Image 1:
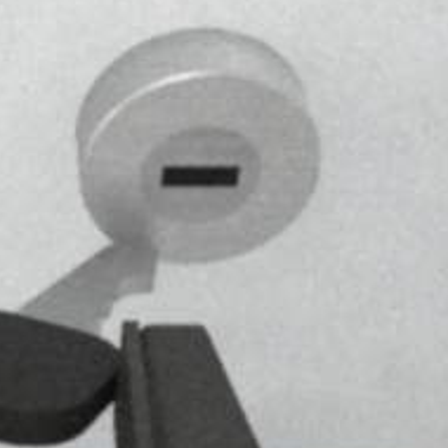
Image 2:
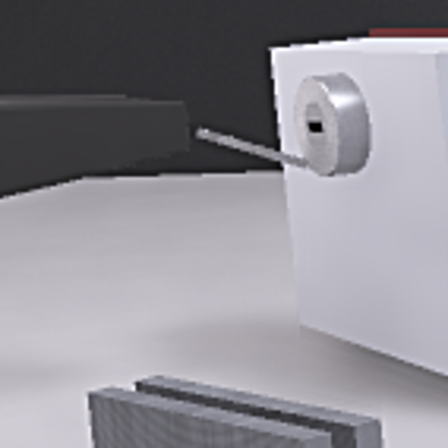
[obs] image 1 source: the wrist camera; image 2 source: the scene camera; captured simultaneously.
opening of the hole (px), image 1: [200, 176]
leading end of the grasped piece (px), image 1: [147, 254]
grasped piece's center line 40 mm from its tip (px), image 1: [18, 358]
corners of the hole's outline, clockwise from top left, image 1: [162, 166], [240, 166], [237, 186], [160, 186]
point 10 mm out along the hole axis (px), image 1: [211, 228]
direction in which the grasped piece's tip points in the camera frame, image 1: [0.43, -0.30, 0.85]
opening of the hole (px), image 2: [315, 126]
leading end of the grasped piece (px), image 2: [307, 165]
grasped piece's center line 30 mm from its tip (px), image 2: [209, 135]
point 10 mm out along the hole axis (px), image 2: [284, 130]
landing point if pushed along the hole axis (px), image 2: [311, 164]
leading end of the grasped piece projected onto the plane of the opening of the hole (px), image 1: [147, 248]

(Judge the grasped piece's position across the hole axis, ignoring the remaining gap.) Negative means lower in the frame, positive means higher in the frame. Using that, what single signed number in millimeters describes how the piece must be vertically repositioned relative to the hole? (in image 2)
+10.9 mm

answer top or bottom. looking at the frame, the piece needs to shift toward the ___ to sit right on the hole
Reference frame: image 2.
top

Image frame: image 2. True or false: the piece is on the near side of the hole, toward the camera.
False

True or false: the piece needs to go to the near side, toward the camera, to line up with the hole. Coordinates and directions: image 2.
True

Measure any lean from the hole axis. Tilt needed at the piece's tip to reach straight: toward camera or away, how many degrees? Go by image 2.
Away, 25°

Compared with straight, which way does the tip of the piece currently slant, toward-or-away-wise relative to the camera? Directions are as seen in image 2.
Toward the camera

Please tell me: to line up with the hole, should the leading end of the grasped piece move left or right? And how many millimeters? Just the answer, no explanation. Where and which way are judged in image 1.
right, 8.1 mm

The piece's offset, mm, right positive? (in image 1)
-8.1 mm
